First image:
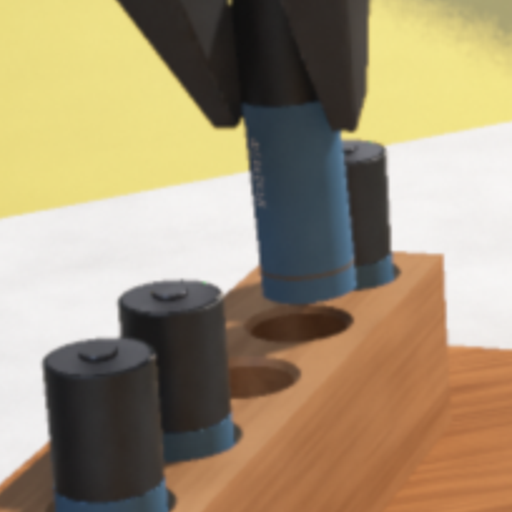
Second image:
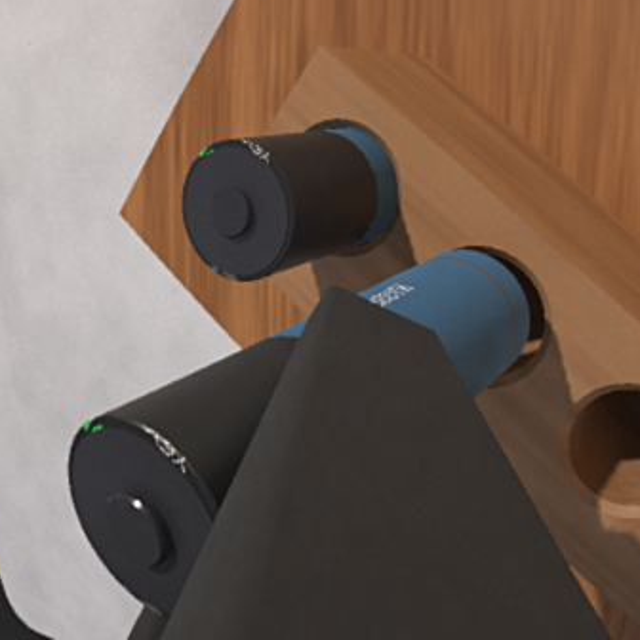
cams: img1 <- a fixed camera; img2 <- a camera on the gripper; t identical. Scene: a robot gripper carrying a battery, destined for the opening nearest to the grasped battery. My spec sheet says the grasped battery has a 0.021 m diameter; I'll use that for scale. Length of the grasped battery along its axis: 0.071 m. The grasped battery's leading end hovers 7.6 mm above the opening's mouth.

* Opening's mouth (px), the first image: (298, 323)
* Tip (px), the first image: (309, 290)
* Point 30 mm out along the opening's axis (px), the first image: (290, 195)
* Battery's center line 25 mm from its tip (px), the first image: (298, 182)
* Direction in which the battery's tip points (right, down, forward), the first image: [0.09, 0.96, 0.28]
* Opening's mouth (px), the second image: (480, 318)
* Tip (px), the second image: (467, 314)
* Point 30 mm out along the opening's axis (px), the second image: (401, 375)
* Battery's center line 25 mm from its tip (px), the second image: (390, 367)
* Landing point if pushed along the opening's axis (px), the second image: (484, 302)
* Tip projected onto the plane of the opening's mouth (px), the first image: (311, 322)
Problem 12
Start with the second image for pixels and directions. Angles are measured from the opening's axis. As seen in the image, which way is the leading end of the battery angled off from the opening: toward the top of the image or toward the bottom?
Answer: top
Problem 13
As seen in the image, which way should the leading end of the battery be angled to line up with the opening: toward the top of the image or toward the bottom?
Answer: bottom
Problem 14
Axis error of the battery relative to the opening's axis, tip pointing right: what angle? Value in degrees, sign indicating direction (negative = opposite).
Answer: 2
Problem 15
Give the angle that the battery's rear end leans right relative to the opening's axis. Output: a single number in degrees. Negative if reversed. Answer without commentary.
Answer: -2
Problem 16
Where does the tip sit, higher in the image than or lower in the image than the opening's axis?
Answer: Higher
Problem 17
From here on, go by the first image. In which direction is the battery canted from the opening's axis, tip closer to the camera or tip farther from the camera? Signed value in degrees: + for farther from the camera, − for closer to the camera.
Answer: -1
